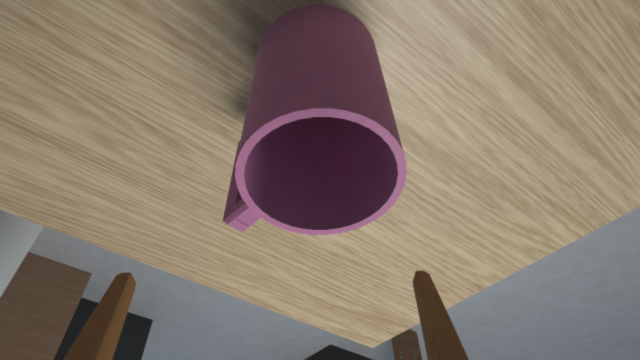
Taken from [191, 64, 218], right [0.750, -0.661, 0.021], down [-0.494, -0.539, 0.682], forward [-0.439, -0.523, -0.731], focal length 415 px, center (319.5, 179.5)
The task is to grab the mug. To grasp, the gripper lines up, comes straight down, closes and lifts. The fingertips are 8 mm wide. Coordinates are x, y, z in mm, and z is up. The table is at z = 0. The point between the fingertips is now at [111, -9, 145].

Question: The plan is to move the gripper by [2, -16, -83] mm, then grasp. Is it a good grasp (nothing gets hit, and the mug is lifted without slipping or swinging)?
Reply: Yes.

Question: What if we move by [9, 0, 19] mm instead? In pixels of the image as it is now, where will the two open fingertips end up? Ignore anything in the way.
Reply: [130, 328] and [458, 324]

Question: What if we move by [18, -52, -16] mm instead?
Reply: [296, 282] and [519, 280]

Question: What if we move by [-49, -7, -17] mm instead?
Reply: [95, 297] and [312, 295]

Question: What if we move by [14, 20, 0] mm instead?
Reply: [93, 224] and [417, 223]
